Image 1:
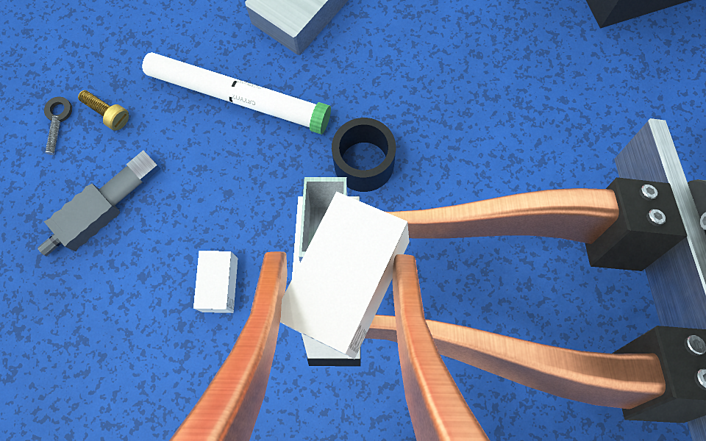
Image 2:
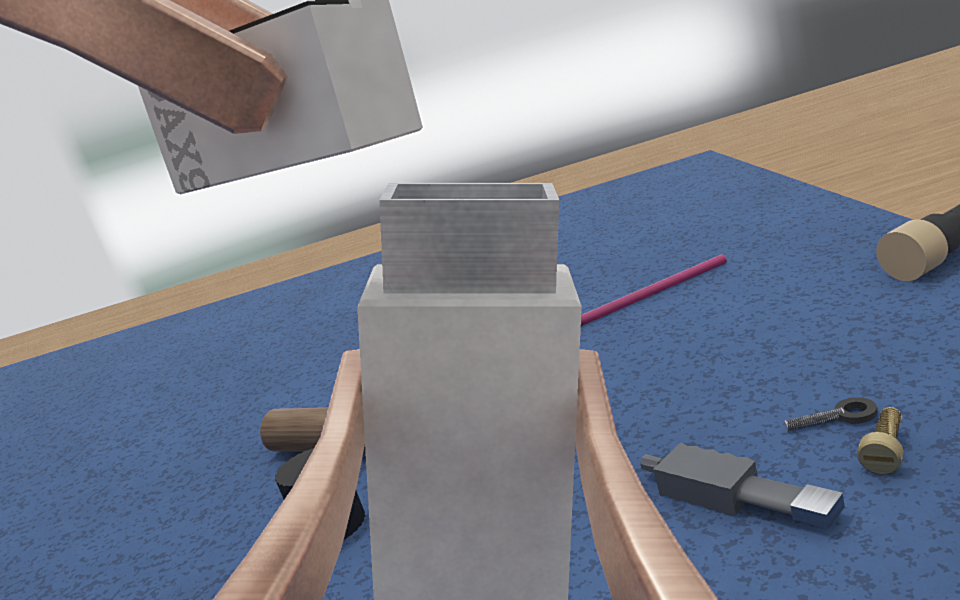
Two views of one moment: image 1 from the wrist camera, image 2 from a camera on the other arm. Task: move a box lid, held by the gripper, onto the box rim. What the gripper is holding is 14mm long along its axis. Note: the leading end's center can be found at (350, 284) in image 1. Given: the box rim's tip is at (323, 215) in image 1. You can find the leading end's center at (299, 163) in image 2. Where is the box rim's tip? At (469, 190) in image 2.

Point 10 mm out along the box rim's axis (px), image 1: (320, 188)
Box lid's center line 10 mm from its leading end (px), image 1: (343, 273)
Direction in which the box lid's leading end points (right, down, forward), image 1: [0.11, 0.29, 0.95]
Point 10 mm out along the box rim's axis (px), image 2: (469, 102)
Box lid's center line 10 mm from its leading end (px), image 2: (270, 68)
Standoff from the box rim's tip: 4 mm
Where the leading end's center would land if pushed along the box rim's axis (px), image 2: (303, 202)
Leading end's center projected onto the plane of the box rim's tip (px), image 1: (350, 294)
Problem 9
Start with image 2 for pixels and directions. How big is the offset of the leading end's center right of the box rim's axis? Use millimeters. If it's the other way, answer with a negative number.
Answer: -19
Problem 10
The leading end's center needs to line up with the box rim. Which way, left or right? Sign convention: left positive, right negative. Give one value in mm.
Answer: -19
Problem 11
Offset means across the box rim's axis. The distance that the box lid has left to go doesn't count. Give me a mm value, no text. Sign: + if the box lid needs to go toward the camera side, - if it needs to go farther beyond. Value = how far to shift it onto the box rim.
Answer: -4
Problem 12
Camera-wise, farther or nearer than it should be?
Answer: Nearer
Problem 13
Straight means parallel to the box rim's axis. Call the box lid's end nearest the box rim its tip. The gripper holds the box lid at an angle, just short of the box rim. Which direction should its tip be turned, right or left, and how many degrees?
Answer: Left, 14 degrees
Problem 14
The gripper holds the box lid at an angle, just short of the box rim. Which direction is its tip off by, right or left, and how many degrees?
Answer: Right, 14 degrees
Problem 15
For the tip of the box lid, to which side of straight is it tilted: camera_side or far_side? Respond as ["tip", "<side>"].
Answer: ["tip", "camera_side"]
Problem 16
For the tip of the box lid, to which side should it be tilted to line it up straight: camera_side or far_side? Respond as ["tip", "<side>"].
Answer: ["tip", "far_side"]
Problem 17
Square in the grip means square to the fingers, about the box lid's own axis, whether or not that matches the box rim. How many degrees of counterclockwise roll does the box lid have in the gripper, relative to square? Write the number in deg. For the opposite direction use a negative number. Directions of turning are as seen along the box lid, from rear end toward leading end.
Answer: -25
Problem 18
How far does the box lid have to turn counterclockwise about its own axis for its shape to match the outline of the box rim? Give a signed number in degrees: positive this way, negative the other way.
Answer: 26
